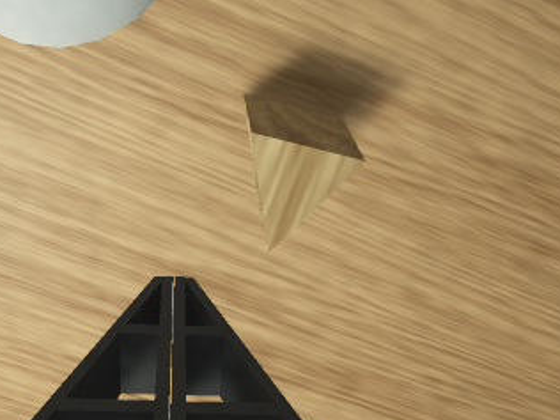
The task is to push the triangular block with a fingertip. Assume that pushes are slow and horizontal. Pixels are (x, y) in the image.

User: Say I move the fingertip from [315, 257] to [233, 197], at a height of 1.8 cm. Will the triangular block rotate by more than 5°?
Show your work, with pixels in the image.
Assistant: In the image, it goes mostly left.
The center of mass is at [287, 160]. Projected to the push's height, it's at [288, 165].
The push's line passes below the center of mass.
Pushing left, below the center of mass, turns it clockwise.
Answer: Yes
